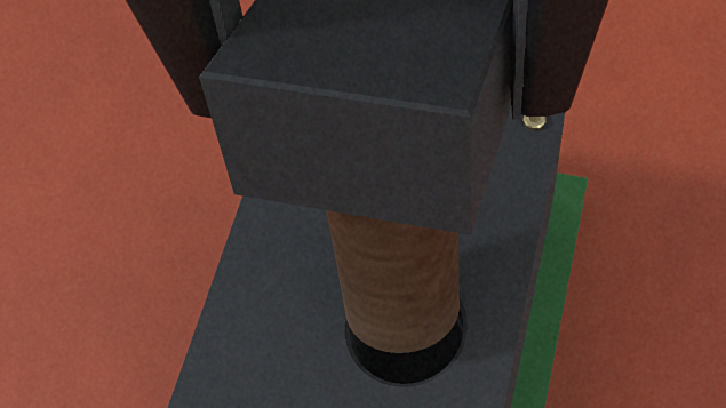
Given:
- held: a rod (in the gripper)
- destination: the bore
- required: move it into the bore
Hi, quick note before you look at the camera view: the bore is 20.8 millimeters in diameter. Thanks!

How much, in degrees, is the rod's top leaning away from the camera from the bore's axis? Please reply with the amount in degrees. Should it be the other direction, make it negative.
+17.3

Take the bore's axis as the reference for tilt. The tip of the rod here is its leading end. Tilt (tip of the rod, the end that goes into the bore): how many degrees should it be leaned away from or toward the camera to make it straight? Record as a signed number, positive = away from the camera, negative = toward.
17.3°

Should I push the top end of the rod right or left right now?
Left

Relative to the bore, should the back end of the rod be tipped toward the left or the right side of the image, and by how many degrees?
Toward the left side, 7.8 degrees

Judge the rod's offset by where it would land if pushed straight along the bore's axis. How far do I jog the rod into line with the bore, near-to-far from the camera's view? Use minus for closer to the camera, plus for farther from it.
-1.5 mm

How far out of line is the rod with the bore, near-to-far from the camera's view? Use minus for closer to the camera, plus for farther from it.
+1.5 mm
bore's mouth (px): (405, 326)
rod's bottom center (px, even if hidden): (403, 311)
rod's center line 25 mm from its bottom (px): (393, 213)
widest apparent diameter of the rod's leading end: 95 px
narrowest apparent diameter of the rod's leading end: 75 px
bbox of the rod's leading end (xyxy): [355, 275, 450, 350]
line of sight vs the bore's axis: 18.6°
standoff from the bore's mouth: 0.0040 m
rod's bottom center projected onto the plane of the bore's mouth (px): (405, 318)
